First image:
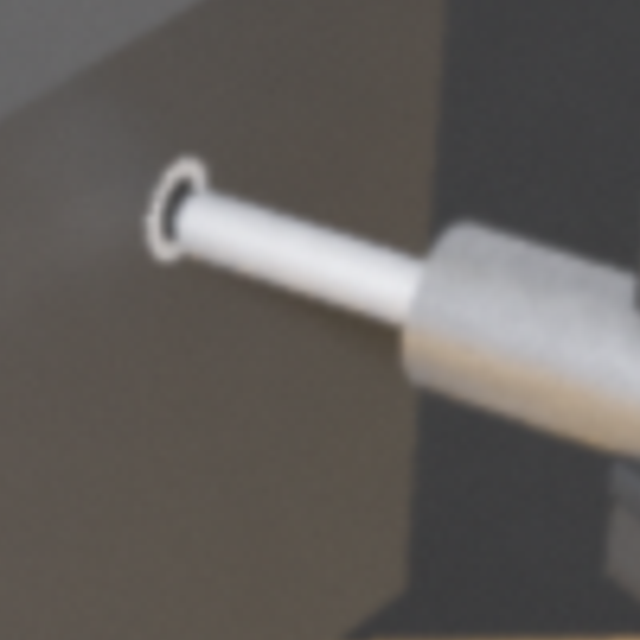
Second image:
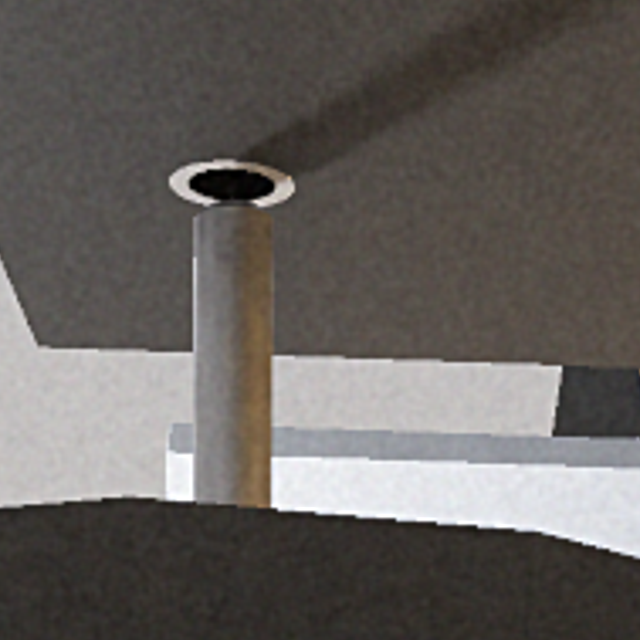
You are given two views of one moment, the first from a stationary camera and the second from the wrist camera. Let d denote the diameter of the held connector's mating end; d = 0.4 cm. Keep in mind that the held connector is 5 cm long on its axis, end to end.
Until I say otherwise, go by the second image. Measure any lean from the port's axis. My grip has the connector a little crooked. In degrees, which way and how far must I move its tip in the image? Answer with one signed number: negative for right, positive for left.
-2°
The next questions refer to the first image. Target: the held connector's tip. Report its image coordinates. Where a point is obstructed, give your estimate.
[187, 219]
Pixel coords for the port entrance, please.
[177, 209]
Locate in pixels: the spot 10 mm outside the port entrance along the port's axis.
[319, 252]
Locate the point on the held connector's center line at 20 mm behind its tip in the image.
[473, 314]
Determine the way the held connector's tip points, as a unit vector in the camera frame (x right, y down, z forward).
[-0.89, -0.31, 0.32]
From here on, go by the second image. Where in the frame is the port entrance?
[232, 184]
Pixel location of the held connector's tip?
[233, 209]
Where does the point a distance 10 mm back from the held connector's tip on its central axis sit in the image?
[232, 400]
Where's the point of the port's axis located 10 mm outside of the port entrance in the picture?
[224, 376]
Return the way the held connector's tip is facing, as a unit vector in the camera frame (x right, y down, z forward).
[0.00, -0.99, 0.13]
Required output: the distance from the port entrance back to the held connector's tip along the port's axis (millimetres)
1.1 mm
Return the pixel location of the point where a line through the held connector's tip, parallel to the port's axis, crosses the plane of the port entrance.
[234, 189]
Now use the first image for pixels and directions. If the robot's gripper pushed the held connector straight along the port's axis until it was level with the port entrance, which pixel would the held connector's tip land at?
[172, 214]
